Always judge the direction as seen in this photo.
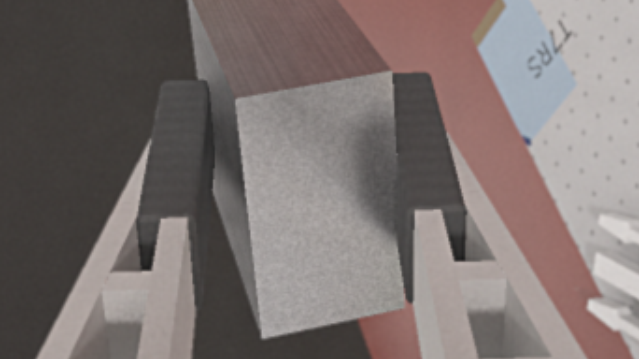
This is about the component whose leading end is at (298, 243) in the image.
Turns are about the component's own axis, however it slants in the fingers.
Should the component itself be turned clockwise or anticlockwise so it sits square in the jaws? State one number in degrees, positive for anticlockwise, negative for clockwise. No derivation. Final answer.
-13
